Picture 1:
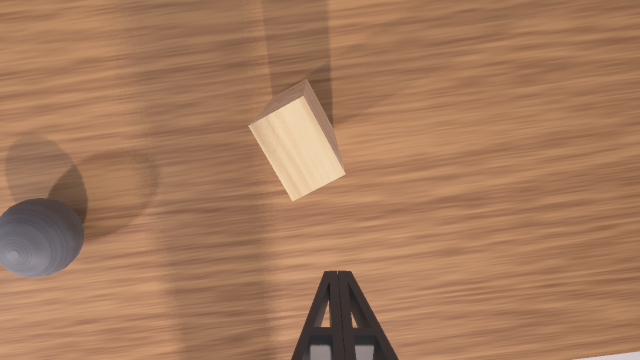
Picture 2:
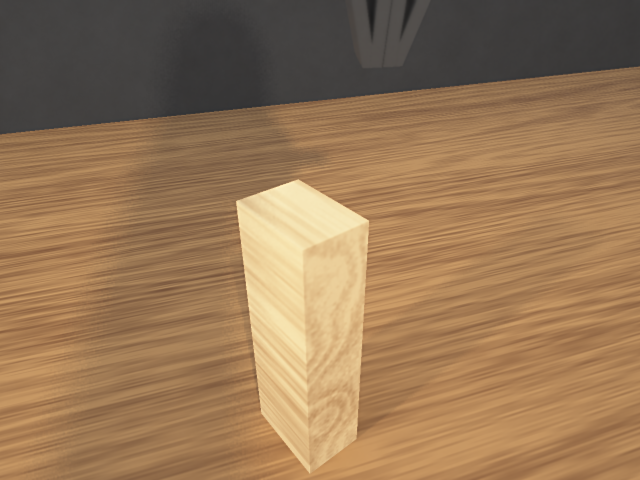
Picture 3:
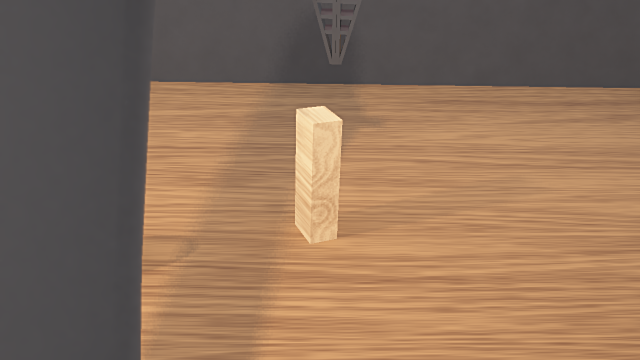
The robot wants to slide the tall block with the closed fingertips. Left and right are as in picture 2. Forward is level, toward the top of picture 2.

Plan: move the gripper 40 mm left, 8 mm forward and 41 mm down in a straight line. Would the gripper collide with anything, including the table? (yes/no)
no
